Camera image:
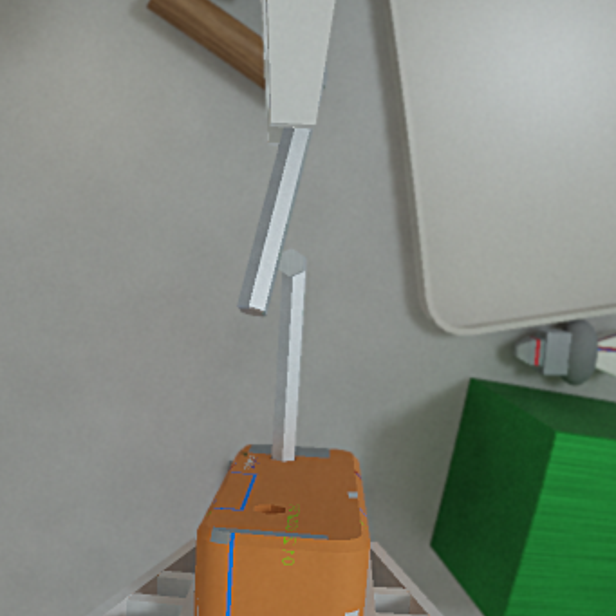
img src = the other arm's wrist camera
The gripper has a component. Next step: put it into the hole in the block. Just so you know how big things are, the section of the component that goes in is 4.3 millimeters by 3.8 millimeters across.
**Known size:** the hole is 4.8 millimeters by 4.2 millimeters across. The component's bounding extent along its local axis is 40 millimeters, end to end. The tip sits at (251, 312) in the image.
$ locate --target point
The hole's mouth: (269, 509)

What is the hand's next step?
Swing the component's rear end 11 deg to the left and 17 deg nearer to the camera, pivoting on its tip. Turn it 7 deg anticlockwise, as seen from its rear end. Shift the component 0.38 cm to the right and 0.49 cm nearer to the camera. Then slide it straight in.
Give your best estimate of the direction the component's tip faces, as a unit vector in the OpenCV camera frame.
[-0.24, 0.96, -0.15]
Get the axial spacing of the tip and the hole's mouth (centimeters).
2.56
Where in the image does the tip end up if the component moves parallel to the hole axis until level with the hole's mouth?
(241, 498)
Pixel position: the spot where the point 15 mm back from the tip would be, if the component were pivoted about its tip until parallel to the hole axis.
(257, 200)
